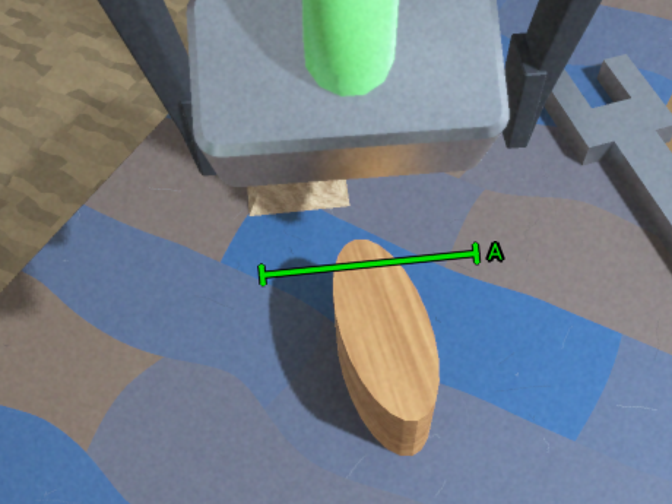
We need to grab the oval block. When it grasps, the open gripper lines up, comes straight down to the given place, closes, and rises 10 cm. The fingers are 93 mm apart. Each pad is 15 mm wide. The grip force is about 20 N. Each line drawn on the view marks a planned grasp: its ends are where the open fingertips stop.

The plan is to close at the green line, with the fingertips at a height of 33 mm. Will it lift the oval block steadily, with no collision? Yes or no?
Yes
